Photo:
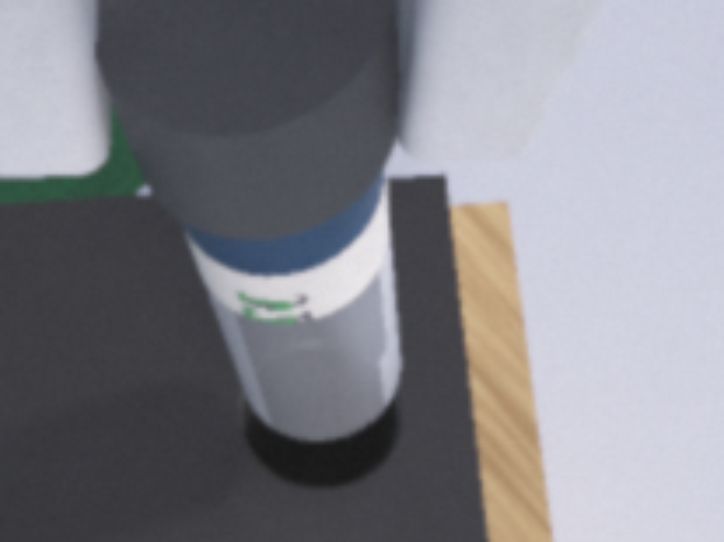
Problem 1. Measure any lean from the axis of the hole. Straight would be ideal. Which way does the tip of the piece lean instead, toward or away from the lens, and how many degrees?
Away from the lens, 3°

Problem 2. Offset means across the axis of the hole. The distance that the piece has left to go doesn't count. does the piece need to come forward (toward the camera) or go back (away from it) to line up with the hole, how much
forward, 0.8 mm

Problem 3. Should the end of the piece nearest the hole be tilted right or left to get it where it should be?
left
